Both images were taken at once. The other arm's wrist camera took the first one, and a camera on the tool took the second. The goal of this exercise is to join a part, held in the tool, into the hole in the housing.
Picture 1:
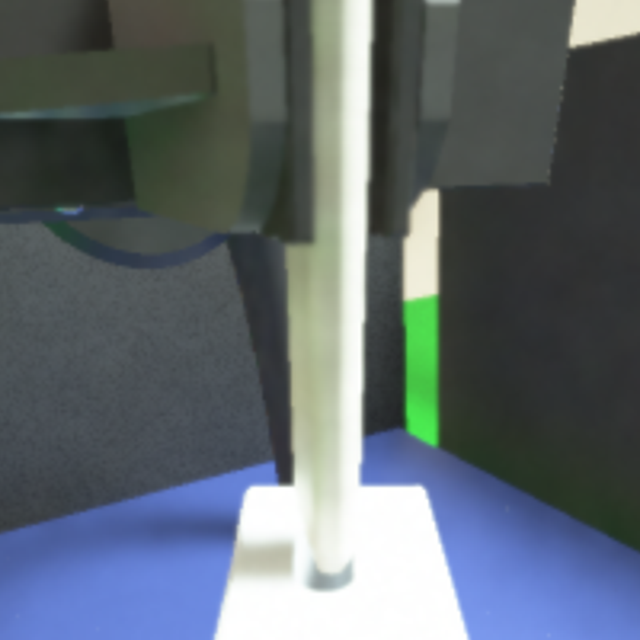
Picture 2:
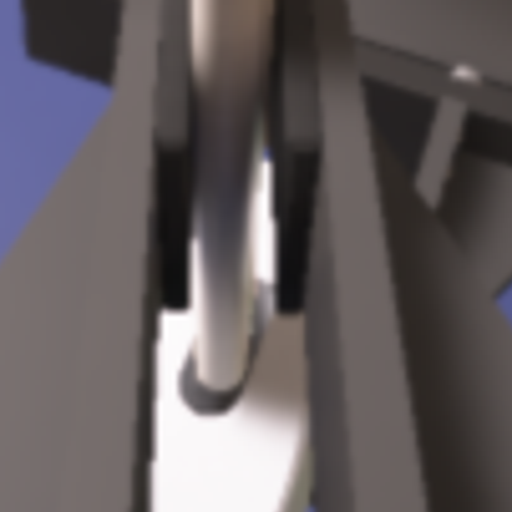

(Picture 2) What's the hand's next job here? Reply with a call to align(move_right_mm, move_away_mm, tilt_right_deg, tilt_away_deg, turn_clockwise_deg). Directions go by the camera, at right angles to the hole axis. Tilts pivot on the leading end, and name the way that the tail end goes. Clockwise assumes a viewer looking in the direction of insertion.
align(-0.1, -0.2, 0, 0, 13)

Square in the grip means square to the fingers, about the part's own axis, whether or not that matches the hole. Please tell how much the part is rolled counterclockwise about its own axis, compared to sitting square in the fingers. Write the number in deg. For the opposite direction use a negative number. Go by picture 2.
-9.1
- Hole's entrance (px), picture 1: x=324, y=554
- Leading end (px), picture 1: x=325, y=554
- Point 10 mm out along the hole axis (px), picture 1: x=324, y=473
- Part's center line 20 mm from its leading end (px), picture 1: x=323, y=376
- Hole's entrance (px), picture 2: x=226, y=340
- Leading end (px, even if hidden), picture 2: x=227, y=337
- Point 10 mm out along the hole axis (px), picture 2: x=227, y=292
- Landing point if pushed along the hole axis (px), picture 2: x=227, y=338
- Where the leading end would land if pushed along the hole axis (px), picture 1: x=325, y=555
